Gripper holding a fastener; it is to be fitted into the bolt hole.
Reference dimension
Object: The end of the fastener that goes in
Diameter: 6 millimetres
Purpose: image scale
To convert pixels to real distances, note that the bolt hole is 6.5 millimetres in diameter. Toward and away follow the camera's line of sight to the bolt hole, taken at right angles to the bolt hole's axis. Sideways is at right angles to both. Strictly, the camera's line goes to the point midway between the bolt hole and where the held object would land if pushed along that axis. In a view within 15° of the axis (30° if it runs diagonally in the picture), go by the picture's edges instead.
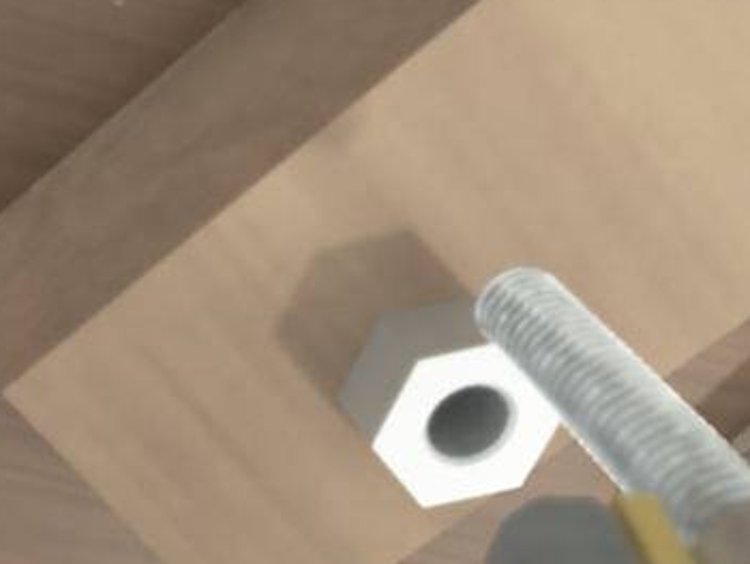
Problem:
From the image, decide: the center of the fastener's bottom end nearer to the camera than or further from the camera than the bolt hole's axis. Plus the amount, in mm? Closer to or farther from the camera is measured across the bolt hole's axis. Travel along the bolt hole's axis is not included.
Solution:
10 mm nearer

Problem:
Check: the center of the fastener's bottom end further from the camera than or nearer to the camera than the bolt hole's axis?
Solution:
nearer

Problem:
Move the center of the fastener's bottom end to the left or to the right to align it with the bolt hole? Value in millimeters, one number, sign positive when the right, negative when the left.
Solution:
-8

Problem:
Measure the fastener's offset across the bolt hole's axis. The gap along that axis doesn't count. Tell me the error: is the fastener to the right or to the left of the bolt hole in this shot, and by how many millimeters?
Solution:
To the right, 8 millimeters

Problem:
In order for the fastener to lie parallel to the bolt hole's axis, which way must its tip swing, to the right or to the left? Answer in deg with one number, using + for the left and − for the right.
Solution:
2

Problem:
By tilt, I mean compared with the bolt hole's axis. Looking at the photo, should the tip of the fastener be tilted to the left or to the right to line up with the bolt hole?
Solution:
To the left.

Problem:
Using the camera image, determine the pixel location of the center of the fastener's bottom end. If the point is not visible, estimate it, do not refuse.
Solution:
x=514, y=302

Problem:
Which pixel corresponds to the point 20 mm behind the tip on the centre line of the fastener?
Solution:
x=629, y=421

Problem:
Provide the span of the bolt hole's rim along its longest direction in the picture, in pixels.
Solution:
88

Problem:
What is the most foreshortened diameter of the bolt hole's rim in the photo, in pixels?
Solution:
67

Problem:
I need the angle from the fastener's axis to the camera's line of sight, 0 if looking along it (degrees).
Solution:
31

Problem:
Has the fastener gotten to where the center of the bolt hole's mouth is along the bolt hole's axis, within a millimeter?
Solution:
no

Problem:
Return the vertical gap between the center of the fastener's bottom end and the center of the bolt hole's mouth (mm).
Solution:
5

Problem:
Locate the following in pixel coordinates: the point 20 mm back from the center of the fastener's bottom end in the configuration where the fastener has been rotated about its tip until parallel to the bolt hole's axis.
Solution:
x=643, y=420

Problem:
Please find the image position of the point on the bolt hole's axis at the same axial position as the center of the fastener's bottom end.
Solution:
x=498, y=455

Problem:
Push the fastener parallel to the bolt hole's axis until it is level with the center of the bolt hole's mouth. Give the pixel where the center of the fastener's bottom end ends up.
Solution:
x=484, y=275
